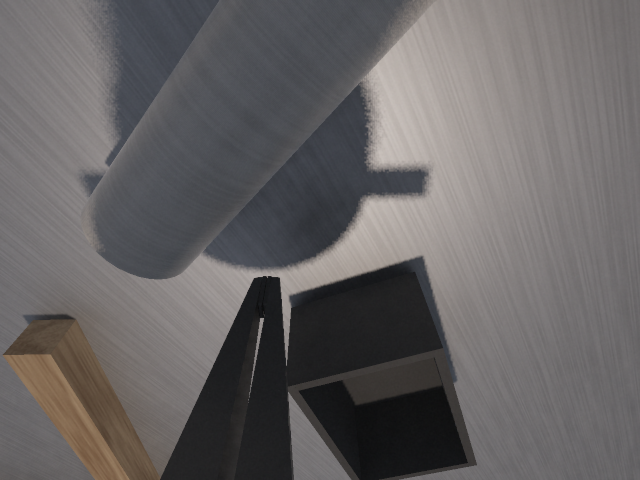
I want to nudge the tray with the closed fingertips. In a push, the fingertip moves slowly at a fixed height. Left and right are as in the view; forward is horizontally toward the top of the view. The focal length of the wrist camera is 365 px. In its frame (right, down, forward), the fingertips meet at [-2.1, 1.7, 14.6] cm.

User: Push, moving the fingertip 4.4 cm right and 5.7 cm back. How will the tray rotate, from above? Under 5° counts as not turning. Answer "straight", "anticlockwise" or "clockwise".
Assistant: straight
